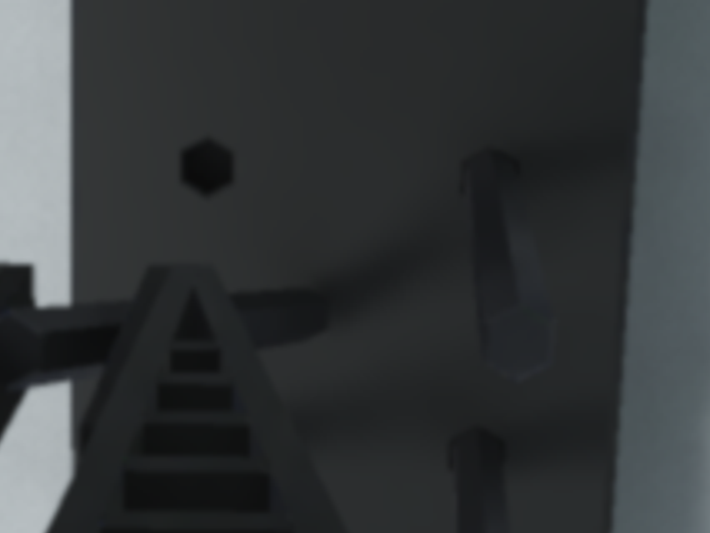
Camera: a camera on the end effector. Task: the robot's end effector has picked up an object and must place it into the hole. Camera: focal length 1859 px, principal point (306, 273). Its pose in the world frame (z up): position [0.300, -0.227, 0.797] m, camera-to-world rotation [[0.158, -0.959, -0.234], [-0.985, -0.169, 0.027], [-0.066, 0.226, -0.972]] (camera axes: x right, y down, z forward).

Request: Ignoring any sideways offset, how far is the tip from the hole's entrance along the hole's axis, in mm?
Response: Unclear from nearly end-on: roughly 0 to 14 mm. A look from the side would settle it.
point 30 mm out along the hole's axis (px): (166, 228)
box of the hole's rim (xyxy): [183, 140, 233, 194]

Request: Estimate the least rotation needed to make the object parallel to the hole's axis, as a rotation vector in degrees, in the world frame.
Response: [14, -10, 0]
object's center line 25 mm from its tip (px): (227, 324)

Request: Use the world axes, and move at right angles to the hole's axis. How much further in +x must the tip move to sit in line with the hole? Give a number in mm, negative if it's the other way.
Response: 12.8
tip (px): (306, 314)

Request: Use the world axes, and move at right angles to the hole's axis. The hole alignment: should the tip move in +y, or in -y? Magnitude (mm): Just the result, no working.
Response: 12.2 mm +y

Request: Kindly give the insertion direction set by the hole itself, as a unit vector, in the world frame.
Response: [0.00, 0.00, -1.00]

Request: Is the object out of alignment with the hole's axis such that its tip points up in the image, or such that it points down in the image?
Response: down
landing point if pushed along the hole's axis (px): (308, 309)

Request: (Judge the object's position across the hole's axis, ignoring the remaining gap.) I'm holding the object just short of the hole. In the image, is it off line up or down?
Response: down
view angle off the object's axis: 16.3°
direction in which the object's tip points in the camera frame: [0.28, -0.01, 0.96]
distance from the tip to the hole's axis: 17.7 mm
